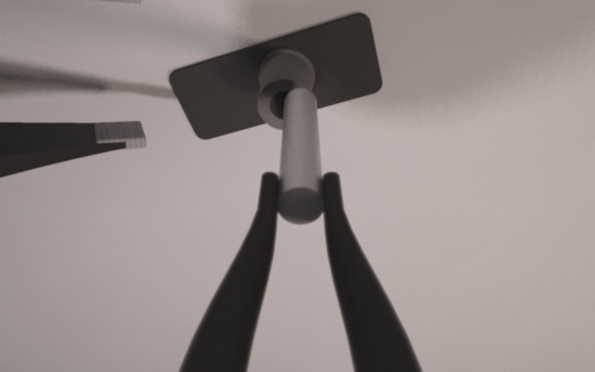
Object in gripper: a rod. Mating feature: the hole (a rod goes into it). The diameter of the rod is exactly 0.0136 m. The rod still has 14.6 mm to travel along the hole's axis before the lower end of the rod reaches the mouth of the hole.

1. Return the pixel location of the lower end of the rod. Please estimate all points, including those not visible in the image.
[300, 103]
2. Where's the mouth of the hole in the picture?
[285, 105]
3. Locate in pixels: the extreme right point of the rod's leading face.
[316, 104]
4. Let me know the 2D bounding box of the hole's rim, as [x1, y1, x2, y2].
[269, 91, 300, 119]
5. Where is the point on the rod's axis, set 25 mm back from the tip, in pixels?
[300, 131]
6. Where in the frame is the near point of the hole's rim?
[285, 90]
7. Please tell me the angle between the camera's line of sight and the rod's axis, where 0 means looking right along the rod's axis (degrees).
24
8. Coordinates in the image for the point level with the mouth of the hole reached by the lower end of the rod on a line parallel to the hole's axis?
[300, 89]
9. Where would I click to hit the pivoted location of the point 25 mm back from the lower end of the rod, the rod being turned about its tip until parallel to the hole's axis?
[300, 131]
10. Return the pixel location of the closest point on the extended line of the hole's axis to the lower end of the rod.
[284, 120]
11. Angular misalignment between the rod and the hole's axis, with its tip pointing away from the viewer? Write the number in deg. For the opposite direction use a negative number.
0
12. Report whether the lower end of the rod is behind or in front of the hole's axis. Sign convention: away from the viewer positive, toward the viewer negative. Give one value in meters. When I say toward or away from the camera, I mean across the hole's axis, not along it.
-0.0079
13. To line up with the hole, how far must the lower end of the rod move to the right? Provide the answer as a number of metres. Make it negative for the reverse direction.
-0.0068
